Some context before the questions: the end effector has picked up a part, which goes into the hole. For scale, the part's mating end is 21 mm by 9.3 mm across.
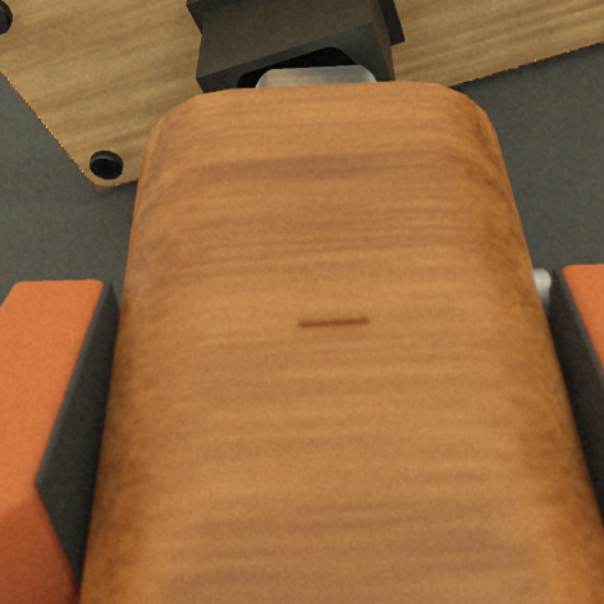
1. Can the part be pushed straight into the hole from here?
No. Turn the part 18° anticlockwise, as seen from its rear end. Move the part 2.4 mm to the left and 0.8 mm further from the camera. Then push it straight in.
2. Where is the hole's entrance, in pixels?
(298, 89)
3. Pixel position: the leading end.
(316, 96)
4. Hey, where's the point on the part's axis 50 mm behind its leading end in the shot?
(338, 440)
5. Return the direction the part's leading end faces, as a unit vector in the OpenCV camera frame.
[-0.05, -0.77, 0.64]
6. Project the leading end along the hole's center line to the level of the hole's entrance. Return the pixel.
(316, 84)
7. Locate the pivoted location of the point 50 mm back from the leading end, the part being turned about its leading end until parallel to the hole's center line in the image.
(326, 442)
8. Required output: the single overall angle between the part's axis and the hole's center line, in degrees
1°
